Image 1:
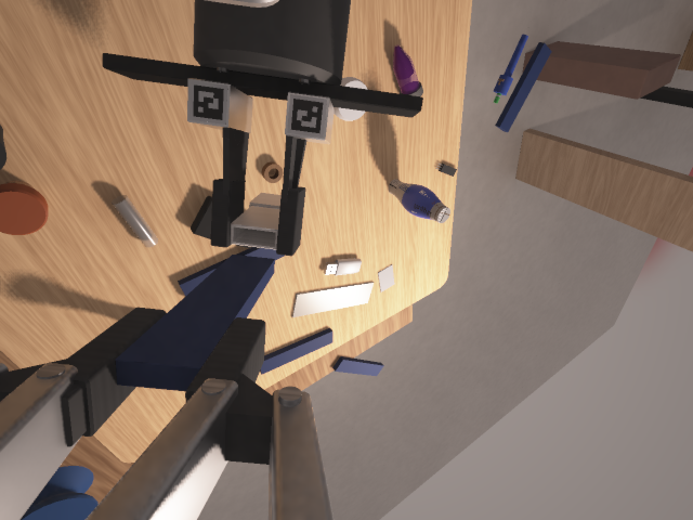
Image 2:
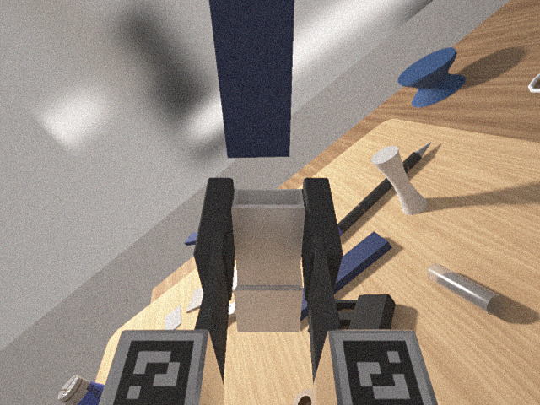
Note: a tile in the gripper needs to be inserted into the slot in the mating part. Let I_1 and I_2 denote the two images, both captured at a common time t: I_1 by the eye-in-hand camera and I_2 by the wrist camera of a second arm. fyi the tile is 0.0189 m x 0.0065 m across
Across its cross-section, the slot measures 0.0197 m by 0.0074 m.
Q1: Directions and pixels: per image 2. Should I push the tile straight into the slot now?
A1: Not yet. Tilt the tile's tail end 5° further from the camera, pivoting on its tip. Move the tile 2.9 mm to the right and 8.3 mm nearer to the camera. Then push it straight in.
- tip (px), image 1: (253, 263)
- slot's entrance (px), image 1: (254, 237)
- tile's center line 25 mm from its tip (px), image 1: (237, 282)
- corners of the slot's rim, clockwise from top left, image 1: (233, 226), (275, 232), (274, 247), (232, 241)
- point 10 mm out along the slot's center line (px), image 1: (248, 244)
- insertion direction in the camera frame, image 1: [0.03, -0.36, 0.93]
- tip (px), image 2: (258, 151)
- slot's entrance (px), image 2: (268, 197)
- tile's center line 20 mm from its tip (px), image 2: (256, 90)
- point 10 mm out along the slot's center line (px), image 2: (268, 169)
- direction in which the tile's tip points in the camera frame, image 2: [0.02, 0.73, 0.68]
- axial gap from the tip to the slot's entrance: 11.5 mm
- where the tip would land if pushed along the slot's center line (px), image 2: (259, 182)
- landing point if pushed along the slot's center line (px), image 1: (259, 254)
